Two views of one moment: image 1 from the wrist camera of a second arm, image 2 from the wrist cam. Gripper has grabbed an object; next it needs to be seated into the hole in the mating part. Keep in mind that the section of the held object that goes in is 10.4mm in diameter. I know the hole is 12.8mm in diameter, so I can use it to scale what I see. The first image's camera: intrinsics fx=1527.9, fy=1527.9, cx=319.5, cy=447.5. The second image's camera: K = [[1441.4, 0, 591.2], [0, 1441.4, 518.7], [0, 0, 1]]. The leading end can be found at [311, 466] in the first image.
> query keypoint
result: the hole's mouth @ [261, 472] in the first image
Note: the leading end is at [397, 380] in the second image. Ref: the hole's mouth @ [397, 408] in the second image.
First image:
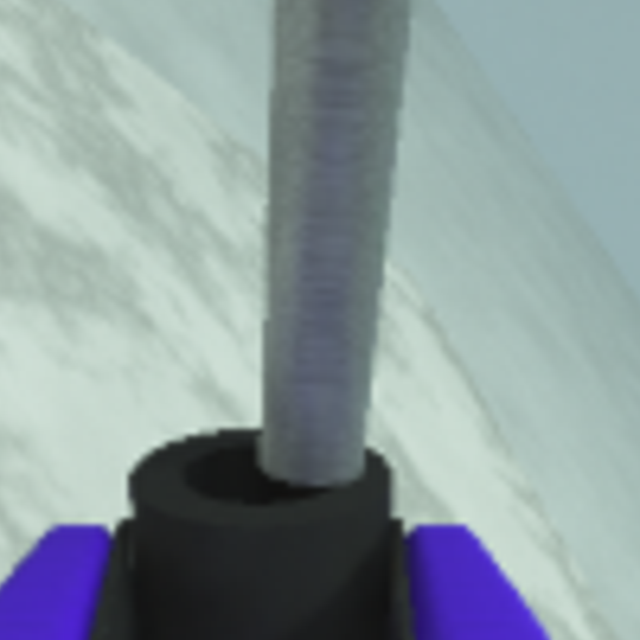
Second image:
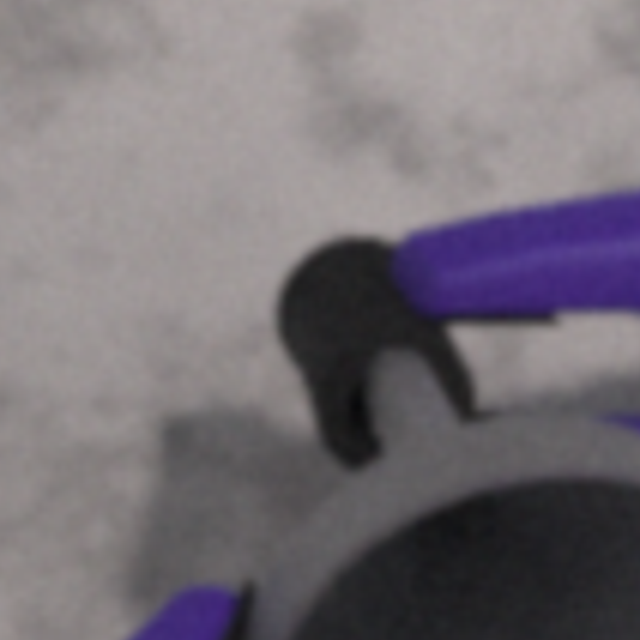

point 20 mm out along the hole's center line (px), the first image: [257, 227]
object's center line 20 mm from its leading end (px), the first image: [328, 219]
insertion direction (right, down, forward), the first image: [0.00, 0.93, 0.36]
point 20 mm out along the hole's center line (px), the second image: [427, 482]
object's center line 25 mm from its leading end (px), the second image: [431, 460]
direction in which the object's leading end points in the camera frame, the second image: [-0.27, -0.44, 0.86]
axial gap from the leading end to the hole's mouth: 0 mm
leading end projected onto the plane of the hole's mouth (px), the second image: [396, 379]
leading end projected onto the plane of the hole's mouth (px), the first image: [311, 471]
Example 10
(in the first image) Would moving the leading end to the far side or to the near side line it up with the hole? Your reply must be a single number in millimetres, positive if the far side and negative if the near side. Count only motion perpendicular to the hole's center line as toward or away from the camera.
0
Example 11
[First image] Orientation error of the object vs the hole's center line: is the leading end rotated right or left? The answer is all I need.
left
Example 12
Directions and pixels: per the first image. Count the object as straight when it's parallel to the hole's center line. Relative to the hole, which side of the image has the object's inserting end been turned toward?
Left
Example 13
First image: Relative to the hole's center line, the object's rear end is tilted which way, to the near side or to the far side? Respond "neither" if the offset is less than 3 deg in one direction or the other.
neither
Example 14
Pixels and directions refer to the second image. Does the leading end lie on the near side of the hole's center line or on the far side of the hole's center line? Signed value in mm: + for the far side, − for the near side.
-4
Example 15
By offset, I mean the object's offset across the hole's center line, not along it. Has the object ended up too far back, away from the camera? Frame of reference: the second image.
No
